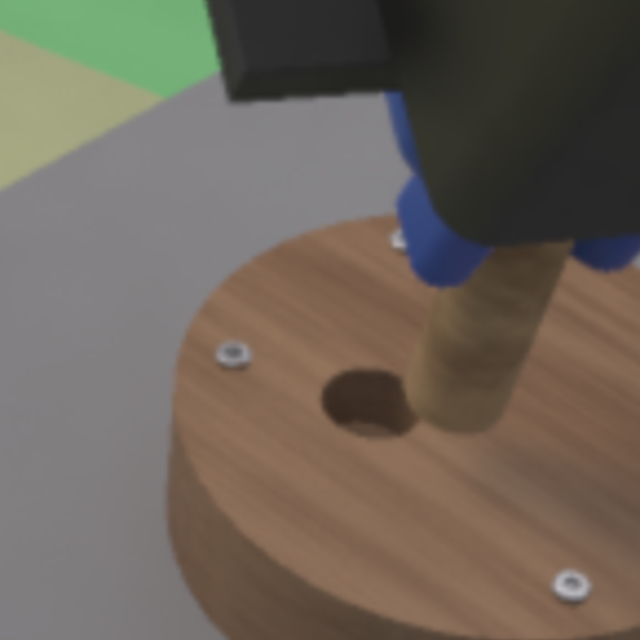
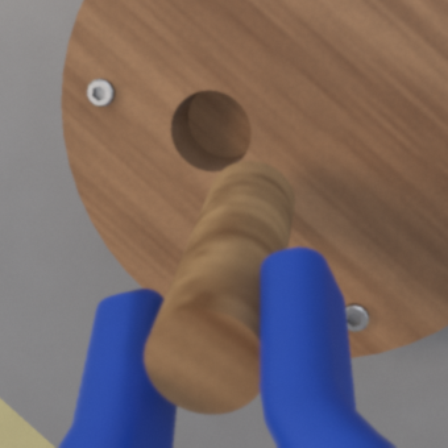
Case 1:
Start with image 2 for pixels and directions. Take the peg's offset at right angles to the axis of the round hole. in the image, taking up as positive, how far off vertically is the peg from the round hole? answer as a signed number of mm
-8.6 mm

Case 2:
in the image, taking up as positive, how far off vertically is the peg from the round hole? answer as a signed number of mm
-8.6 mm

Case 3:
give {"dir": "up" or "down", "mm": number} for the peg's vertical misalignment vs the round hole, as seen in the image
{"dir": "down", "mm": 8.6}

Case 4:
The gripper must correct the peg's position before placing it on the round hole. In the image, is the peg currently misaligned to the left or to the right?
To the right

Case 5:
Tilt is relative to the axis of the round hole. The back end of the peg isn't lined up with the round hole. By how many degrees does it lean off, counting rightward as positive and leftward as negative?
+5°

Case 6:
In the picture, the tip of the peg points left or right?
left

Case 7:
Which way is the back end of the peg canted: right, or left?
It's canted right.

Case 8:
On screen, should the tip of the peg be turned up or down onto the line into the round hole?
down

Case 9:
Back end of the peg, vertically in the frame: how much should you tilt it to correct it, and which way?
8°, up

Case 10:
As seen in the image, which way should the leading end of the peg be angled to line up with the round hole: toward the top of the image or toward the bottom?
bottom
